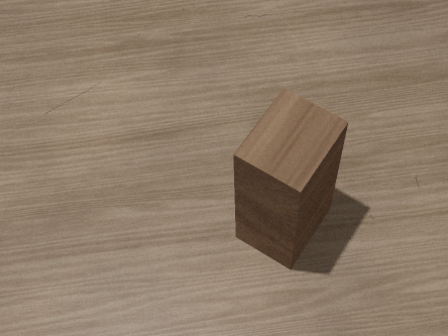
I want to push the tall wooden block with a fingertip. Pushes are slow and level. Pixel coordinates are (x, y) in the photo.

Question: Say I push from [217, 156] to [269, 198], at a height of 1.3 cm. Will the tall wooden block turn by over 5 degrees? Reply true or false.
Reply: false
